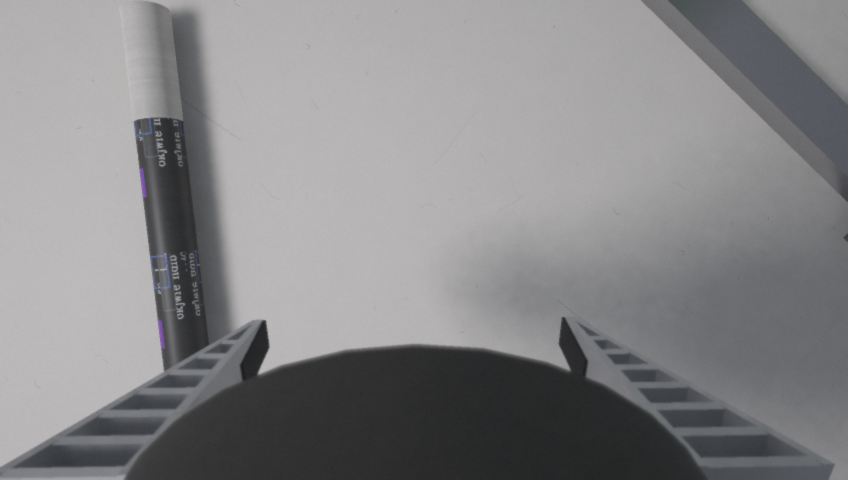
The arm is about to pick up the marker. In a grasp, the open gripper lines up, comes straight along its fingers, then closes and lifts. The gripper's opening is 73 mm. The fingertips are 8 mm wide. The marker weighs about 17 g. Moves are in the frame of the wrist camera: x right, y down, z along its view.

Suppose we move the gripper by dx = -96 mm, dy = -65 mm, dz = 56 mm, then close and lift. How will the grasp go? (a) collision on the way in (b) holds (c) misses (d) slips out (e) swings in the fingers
b

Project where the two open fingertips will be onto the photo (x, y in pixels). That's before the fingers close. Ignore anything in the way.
(49, 123) and (253, 122)

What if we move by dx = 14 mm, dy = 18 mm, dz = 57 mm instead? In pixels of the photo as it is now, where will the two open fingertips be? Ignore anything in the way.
(355, 353) and (555, 351)

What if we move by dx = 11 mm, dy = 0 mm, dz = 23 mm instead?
(328, 318) and (575, 315)

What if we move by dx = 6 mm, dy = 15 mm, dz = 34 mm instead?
(321, 361) and (549, 358)

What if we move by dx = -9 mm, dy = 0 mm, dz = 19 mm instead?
(255, 321) and (510, 318)
